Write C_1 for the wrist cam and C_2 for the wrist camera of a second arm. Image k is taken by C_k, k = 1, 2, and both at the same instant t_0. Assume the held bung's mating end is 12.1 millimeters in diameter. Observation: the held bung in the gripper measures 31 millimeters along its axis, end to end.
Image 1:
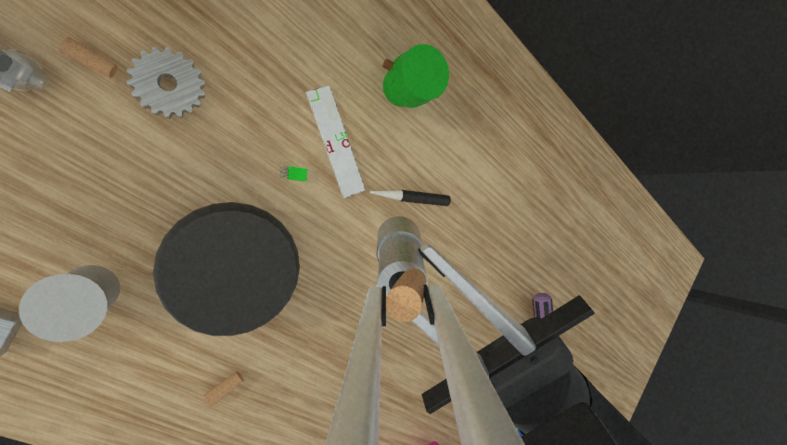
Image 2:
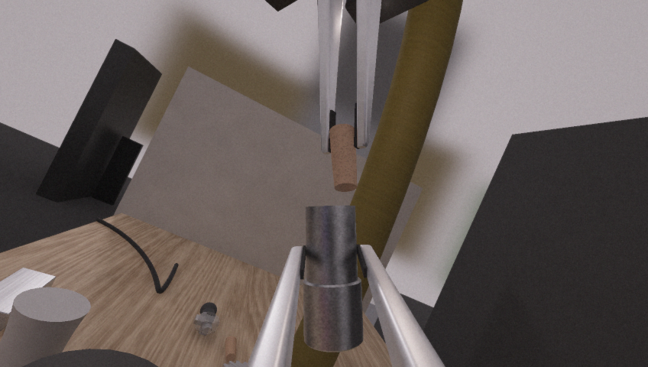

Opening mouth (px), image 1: (402, 283)
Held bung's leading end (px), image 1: (414, 280)
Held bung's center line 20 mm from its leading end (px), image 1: (407, 294)
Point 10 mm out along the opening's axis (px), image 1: (403, 295)
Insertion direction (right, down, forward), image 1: [-0.02, -0.34, 0.94]
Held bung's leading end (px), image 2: (345, 187)
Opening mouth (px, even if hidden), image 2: (330, 206)
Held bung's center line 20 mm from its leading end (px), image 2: (343, 149)
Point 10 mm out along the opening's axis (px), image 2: (329, 184)
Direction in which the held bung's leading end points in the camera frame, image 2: [0.03, 0.92, -0.40]
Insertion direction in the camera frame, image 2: [0.02, 0.99, -0.11]
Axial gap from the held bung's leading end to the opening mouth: 8.6 mm
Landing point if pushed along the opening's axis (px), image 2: (346, 206)
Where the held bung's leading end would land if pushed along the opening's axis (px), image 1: (412, 270)
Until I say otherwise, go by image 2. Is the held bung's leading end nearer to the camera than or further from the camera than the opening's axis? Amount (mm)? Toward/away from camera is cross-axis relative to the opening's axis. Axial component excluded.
2.7 mm further
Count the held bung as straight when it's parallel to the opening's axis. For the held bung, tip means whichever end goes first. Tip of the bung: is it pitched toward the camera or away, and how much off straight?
Toward, 17°
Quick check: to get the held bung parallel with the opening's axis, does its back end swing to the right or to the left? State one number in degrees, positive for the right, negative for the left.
+1
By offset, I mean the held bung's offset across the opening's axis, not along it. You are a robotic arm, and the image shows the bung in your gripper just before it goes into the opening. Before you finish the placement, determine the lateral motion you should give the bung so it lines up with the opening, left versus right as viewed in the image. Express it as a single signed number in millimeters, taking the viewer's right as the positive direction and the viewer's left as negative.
-7.4 mm
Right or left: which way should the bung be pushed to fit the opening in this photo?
It should be pushed to the left.
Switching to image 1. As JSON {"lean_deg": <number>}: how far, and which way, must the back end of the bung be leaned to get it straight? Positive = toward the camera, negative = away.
{"lean_deg": -15}
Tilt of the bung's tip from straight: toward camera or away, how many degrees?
Away, 15°
